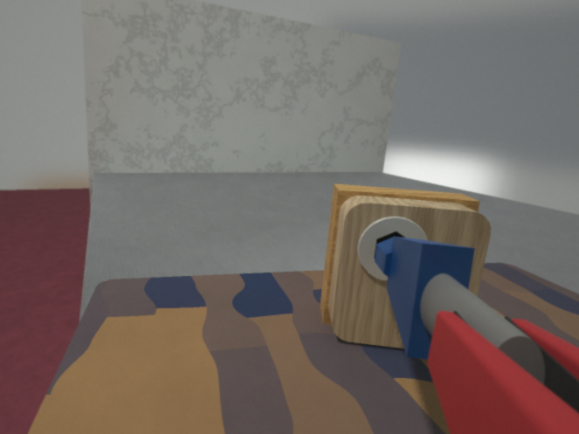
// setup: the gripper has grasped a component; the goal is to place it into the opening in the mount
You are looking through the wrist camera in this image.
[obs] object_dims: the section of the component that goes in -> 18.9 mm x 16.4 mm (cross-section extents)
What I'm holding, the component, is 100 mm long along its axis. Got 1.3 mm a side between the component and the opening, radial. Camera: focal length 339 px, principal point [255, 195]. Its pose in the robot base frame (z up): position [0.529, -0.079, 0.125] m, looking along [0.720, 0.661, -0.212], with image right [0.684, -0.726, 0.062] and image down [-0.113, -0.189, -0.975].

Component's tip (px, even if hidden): [391, 253]
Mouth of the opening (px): [393, 250]
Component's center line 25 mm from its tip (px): [407, 270]
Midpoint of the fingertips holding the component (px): [474, 341]
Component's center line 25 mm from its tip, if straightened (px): [407, 274]
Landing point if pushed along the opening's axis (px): [387, 248]

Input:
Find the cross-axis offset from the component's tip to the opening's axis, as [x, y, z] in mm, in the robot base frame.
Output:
[2.0, -2.6, -0.5]

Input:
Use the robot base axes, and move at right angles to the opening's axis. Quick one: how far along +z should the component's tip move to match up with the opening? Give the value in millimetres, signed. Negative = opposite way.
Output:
-0.5

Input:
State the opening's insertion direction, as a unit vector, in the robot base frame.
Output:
[0.80, 0.61, 0.00]

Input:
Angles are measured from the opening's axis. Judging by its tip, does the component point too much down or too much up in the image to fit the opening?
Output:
down

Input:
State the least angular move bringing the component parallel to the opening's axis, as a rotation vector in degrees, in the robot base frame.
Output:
[3, -4, 1]
